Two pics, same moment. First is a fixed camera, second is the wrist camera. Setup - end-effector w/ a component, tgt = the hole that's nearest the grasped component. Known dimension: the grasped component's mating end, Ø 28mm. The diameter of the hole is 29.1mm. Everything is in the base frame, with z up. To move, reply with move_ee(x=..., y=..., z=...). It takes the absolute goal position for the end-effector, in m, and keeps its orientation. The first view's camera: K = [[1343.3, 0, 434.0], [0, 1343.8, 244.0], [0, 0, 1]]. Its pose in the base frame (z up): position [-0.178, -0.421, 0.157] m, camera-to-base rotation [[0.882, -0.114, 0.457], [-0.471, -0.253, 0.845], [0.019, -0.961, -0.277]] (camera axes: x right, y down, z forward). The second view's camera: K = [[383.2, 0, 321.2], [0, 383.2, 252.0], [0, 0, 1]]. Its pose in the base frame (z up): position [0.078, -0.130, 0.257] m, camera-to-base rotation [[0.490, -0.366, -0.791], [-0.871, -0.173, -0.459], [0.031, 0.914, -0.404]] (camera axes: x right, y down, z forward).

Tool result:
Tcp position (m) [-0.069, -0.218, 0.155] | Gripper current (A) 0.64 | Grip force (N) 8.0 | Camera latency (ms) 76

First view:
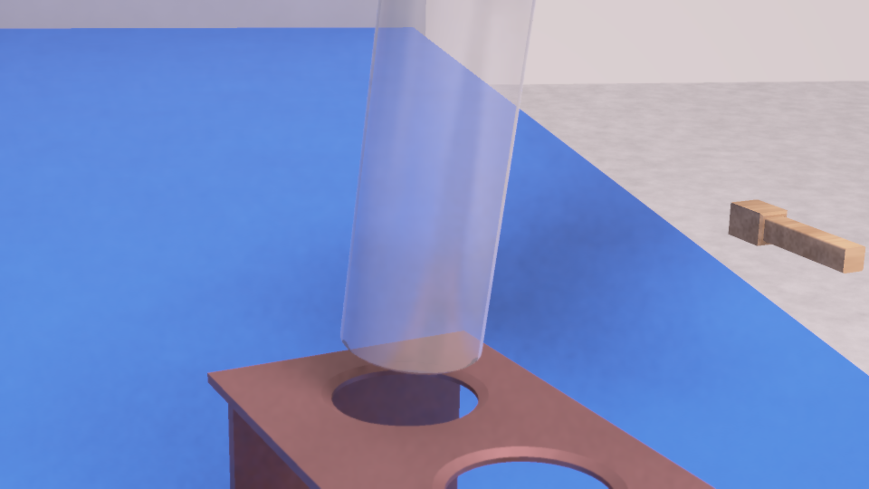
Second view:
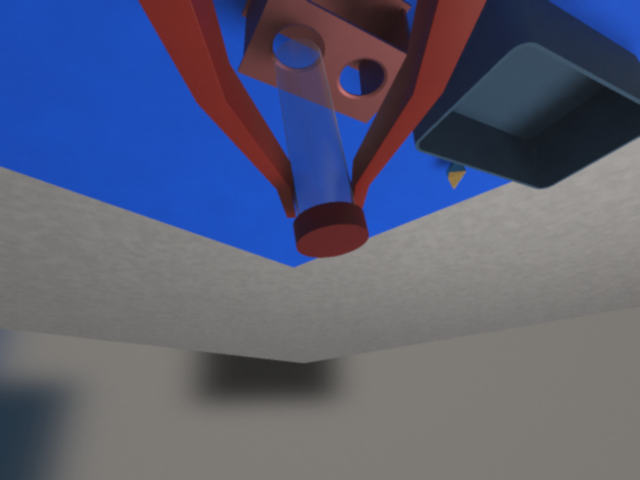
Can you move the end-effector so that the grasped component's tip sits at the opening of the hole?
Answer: move_ee(x=-0.070, y=-0.218, z=0.146)
